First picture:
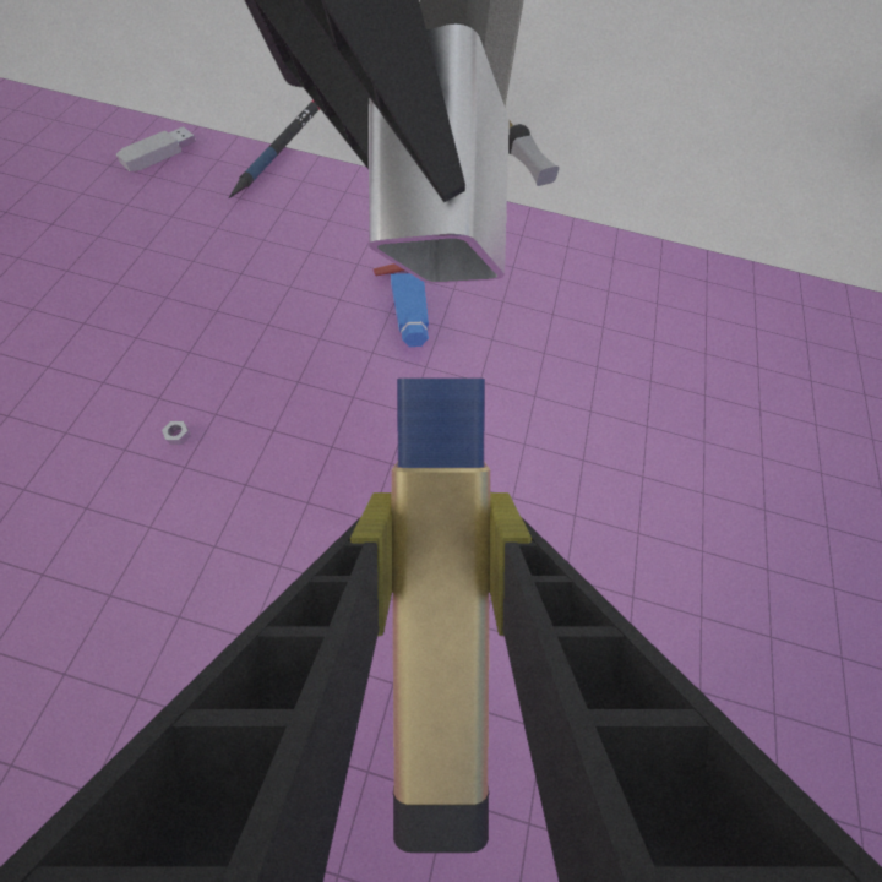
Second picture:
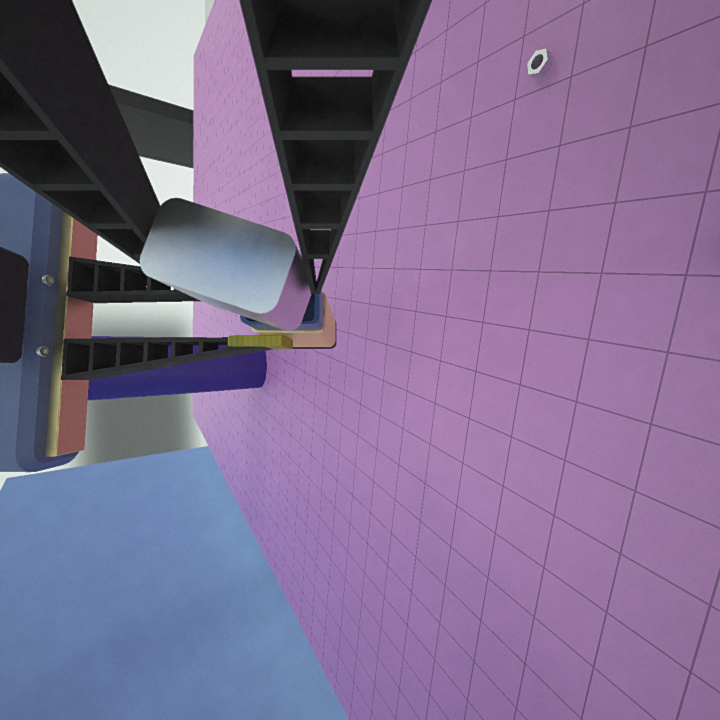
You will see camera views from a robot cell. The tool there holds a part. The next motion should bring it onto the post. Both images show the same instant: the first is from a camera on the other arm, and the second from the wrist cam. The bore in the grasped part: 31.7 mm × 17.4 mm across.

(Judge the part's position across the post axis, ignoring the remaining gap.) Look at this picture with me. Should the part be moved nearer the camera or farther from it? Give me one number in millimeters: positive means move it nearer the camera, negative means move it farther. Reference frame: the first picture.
-2 mm
